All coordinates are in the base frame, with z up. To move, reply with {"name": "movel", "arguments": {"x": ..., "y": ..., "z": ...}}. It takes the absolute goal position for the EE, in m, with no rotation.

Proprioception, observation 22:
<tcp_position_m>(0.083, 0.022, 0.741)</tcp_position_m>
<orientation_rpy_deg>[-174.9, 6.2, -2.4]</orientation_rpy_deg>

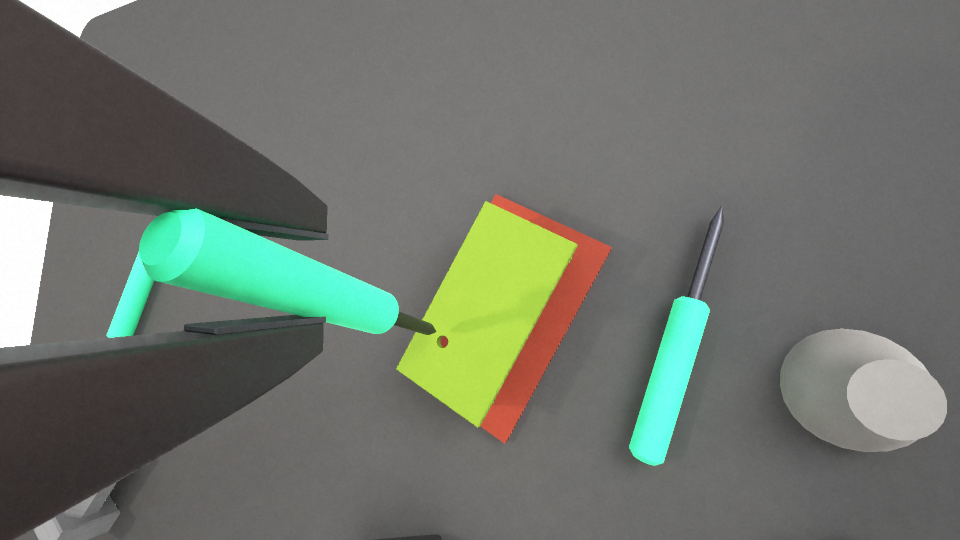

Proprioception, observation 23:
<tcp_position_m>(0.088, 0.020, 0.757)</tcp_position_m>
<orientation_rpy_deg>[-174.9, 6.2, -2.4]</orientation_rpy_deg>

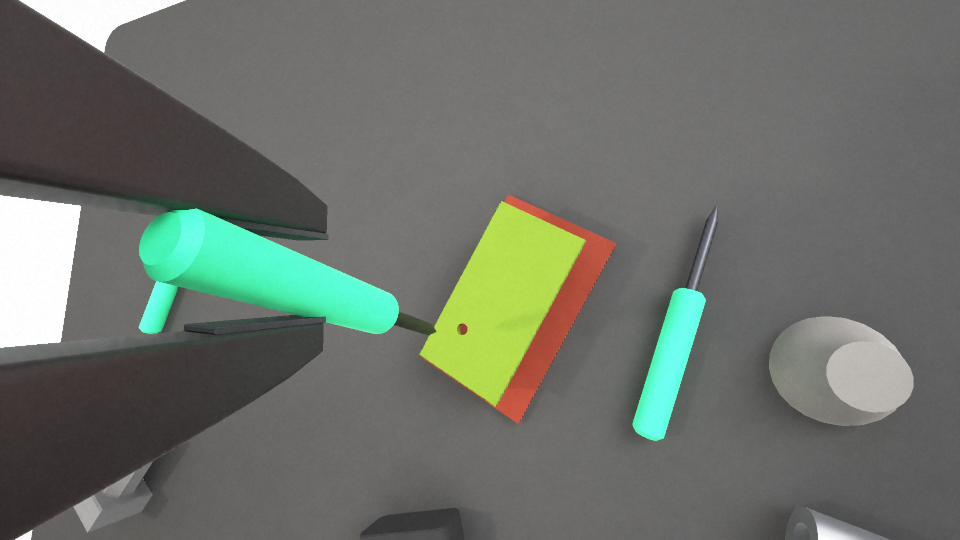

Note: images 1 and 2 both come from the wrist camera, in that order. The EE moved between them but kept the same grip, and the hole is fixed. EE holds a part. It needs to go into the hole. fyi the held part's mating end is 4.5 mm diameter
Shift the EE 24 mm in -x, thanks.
{"name": "movel", "arguments": {"x": 0.064, "y": 0.020, "z": 0.757}}

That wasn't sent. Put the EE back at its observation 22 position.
{"name": "movel", "arguments": {"x": 0.083, "y": 0.022, "z": 0.741}}

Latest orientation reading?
[-174.9, 6.2, -2.4]
